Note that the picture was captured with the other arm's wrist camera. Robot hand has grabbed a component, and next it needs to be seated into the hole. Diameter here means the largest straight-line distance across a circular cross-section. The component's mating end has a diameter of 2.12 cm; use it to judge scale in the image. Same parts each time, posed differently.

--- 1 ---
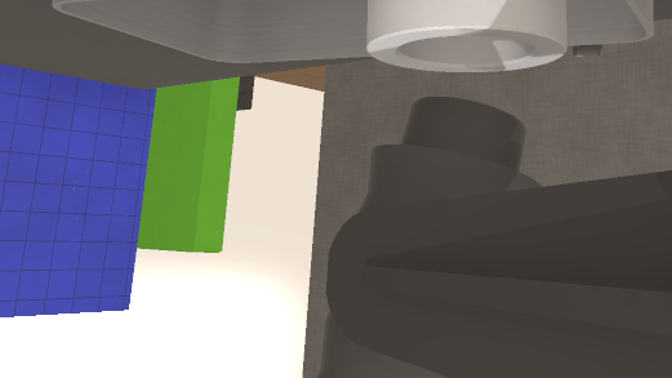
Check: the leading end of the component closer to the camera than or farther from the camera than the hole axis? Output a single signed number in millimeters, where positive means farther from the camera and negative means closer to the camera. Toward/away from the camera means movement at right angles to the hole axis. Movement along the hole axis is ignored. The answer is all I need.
2.5

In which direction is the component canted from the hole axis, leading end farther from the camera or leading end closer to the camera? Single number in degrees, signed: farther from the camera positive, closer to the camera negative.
8

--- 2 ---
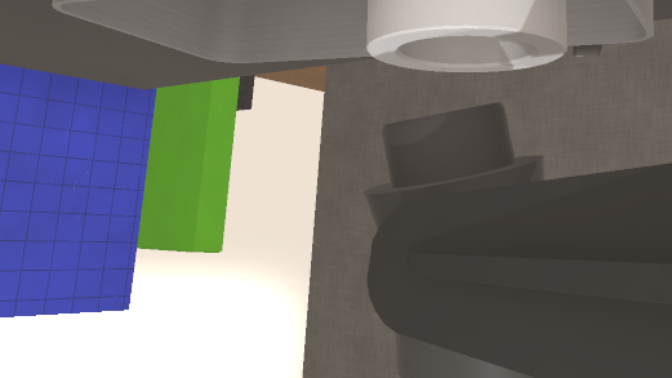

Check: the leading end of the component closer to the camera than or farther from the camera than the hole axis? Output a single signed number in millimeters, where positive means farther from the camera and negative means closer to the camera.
-5.0

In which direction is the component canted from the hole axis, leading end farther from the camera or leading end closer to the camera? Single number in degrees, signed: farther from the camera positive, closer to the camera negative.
-8

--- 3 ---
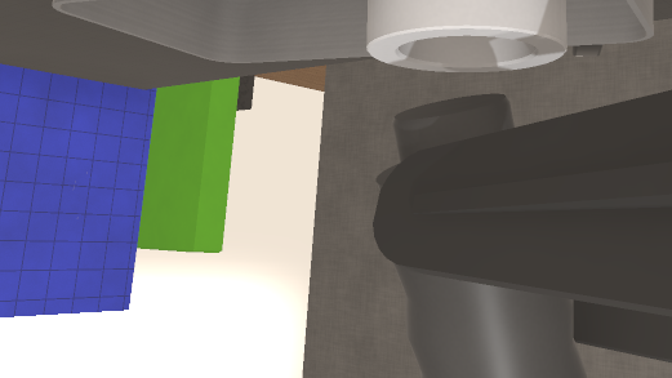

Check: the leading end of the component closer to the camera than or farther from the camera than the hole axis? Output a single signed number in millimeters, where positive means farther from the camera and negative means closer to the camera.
2.3

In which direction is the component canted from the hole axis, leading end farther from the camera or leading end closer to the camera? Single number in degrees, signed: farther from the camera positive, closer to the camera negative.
-17

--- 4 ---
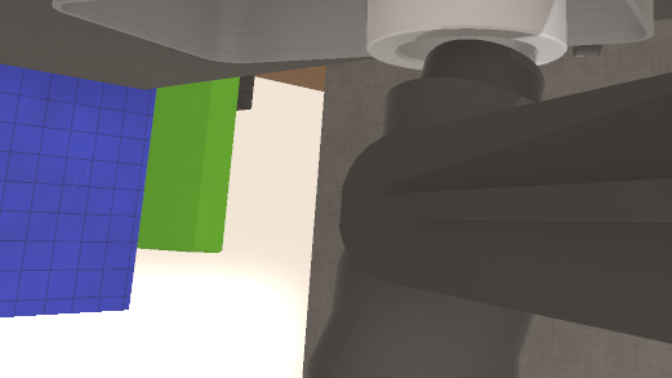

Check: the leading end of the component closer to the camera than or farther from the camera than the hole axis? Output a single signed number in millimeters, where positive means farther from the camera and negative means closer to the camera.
-2.6

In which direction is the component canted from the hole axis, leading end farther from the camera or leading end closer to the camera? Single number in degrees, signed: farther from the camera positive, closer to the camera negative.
17

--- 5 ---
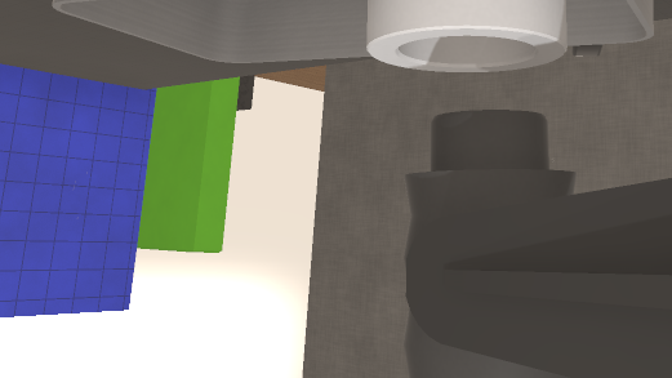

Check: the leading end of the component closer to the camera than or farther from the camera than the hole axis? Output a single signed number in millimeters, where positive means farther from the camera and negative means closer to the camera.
5.3

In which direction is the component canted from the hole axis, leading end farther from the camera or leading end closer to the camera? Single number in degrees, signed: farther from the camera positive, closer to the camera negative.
-1

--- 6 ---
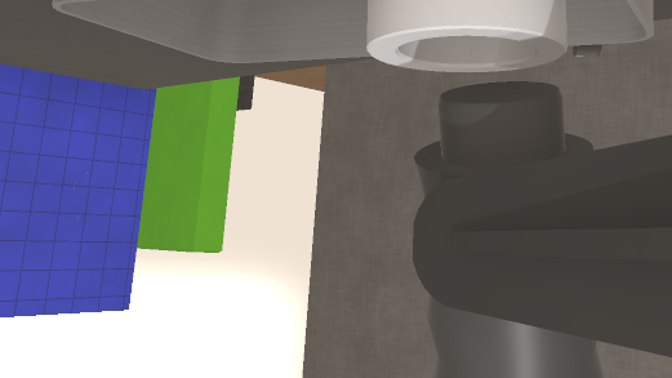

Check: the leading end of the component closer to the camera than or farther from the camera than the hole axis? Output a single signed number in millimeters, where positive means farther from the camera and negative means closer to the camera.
-4.2

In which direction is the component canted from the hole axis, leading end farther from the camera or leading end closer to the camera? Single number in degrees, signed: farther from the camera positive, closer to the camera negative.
-20

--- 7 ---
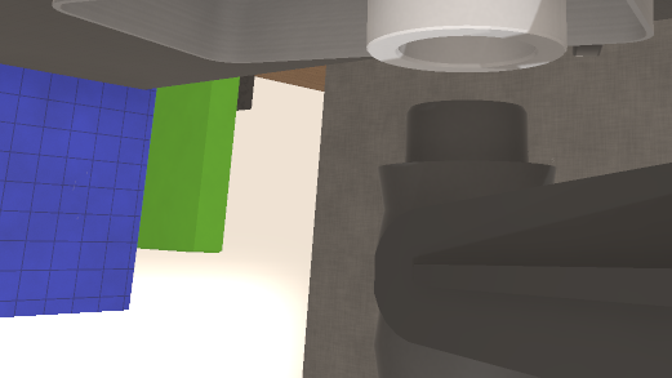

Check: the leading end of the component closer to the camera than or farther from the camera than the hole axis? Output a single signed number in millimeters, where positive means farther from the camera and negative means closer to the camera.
0.0

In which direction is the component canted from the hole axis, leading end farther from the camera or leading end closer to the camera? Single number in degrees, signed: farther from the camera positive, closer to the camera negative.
0

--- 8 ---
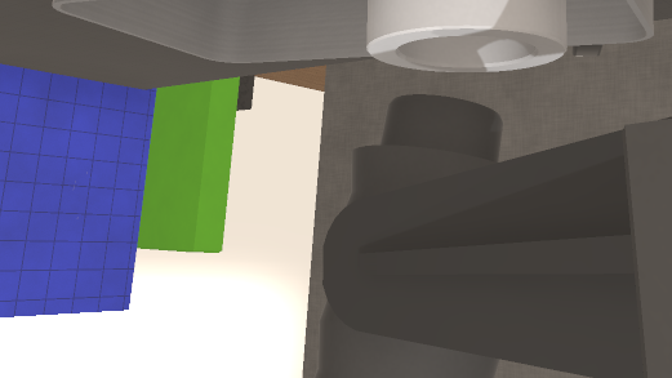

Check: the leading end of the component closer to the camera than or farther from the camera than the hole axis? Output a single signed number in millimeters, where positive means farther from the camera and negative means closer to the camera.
5.2

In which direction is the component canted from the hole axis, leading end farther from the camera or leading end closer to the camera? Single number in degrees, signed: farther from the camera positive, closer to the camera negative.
6
